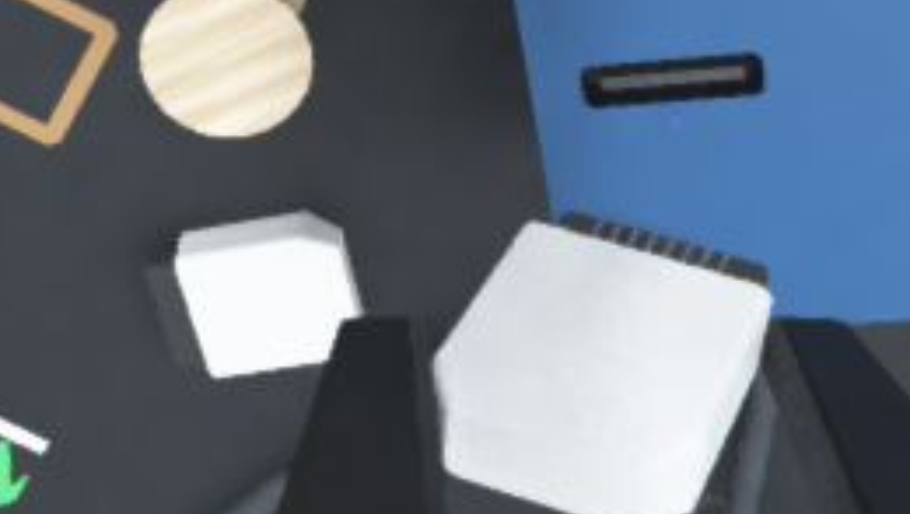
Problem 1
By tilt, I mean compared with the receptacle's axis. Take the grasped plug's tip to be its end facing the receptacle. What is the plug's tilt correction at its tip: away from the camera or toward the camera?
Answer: The tip needs 3° away from the camera.

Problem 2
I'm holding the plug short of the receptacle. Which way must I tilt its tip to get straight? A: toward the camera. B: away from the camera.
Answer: B

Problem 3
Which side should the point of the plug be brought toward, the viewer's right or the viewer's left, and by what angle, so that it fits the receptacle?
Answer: The viewer's left, 16°

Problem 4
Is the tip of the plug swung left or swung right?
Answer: It's swung right.

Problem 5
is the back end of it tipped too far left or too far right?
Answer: left

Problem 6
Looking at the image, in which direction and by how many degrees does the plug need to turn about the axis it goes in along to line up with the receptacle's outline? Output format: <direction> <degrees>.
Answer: counterclockwise 13

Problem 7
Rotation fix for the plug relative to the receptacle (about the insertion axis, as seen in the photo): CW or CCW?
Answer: CCW

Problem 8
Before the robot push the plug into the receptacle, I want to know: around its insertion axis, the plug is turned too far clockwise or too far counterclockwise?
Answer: Too far clockwise
